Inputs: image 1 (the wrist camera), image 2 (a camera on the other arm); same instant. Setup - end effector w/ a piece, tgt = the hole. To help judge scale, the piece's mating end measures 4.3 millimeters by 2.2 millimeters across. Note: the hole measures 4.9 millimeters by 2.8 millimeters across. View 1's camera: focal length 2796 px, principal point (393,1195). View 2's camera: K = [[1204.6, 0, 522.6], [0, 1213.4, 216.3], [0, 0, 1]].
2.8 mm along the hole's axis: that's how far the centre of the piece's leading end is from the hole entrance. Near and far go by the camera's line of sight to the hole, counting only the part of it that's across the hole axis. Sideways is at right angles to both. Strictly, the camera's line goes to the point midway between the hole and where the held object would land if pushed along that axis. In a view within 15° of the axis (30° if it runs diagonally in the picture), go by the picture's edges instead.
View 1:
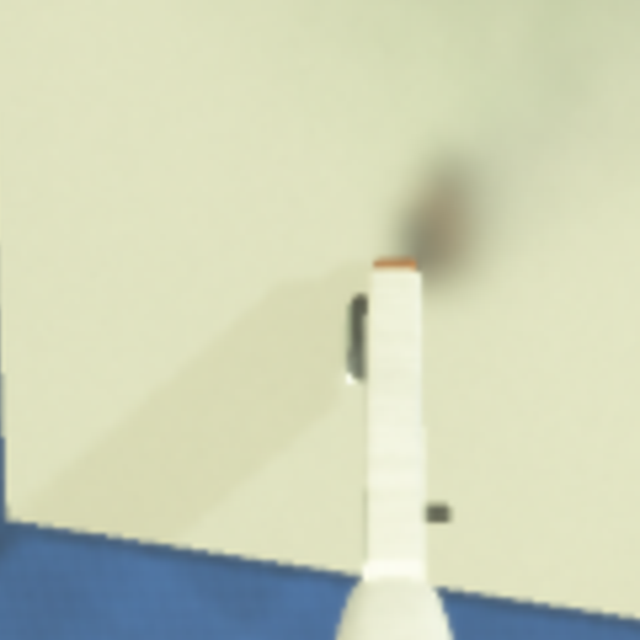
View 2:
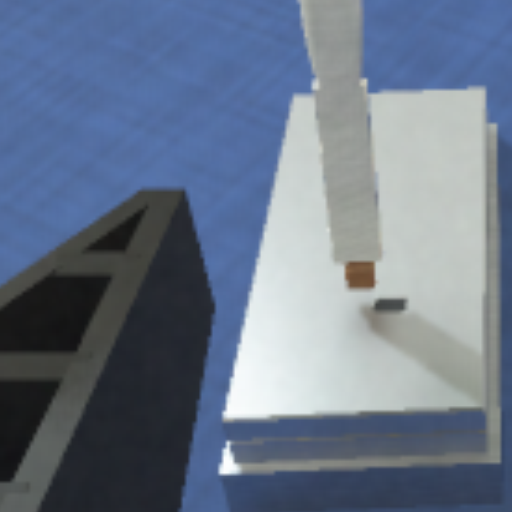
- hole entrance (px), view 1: (373,342)
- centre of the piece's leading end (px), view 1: (393,295)
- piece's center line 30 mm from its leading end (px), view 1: (393,600)
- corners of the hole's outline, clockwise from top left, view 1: (349,295), (401,303), (396,388), (345,381)
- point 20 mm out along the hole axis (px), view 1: (289,520)
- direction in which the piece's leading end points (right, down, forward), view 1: [0.00, -0.69, 0.73]
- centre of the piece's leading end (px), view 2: (361,286)
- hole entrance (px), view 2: (389,304)
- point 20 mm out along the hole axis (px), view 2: (374,202)
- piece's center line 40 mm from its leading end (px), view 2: (334,33)
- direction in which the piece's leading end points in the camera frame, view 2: [0.03, 0.88, 0.48]
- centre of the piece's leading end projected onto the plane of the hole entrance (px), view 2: (363,299)
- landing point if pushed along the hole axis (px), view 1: (404,273)

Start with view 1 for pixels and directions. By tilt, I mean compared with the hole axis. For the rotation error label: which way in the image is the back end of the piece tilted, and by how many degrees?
Right, 11°

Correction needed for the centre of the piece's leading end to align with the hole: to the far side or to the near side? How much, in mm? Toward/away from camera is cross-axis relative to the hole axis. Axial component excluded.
far side, 4.4 mm

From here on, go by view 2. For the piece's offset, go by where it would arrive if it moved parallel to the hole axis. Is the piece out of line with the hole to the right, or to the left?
left
